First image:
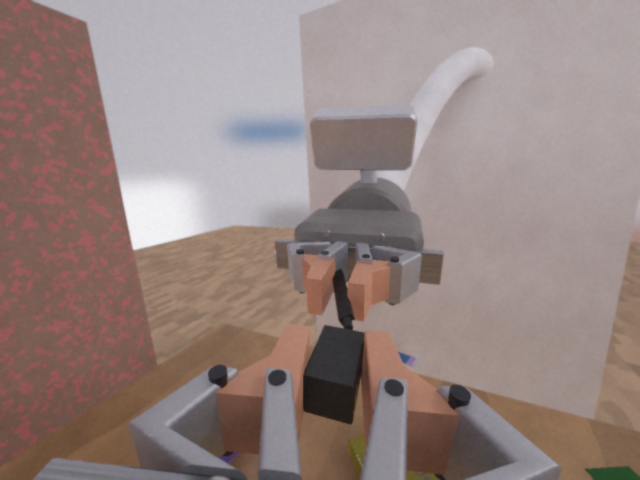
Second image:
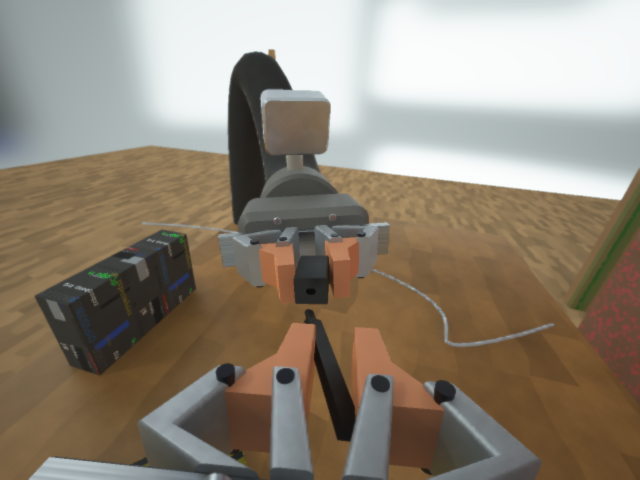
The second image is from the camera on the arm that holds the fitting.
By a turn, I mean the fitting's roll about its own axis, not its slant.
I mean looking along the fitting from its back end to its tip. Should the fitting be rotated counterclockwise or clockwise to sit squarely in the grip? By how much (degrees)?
counterclockwise, 27°

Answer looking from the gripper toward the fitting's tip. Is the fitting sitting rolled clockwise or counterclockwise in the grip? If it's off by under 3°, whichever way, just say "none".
clockwise

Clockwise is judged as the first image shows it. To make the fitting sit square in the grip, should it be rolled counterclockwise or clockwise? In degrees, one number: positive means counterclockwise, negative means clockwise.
-27

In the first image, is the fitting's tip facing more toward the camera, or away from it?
toward

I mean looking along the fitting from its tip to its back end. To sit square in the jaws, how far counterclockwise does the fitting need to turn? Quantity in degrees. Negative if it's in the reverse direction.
-27
